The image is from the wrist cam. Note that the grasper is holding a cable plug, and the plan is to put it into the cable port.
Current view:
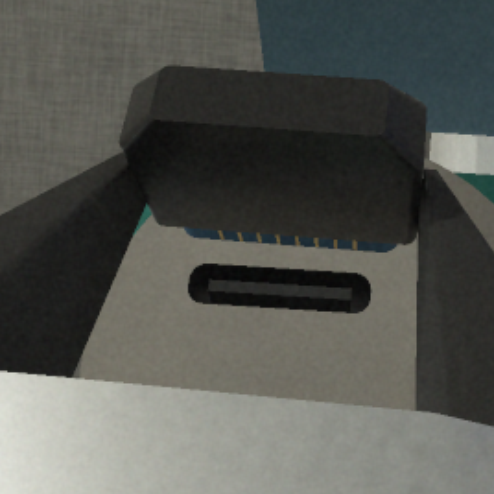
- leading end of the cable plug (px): (291, 223)
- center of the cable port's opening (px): (279, 288)
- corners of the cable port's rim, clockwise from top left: (192, 262), (371, 273), (369, 314), (185, 302)
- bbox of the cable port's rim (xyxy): [185, 262, 371, 314]
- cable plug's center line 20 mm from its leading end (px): (281, 161)
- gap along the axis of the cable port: 34 mm
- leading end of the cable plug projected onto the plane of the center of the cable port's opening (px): (297, 304)
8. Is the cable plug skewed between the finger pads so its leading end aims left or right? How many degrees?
2° right
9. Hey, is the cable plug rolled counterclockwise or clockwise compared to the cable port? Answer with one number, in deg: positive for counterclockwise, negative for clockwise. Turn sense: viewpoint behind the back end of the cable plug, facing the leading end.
-2
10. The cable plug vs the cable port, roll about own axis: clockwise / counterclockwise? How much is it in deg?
2° clockwise
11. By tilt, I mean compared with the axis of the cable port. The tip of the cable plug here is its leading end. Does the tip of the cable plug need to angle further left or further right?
Further left
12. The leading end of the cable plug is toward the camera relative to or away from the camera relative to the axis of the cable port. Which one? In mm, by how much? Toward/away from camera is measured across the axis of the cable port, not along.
3 mm toward
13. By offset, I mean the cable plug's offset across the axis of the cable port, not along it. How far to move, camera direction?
3 mm away from the camera.
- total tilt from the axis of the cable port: 3°
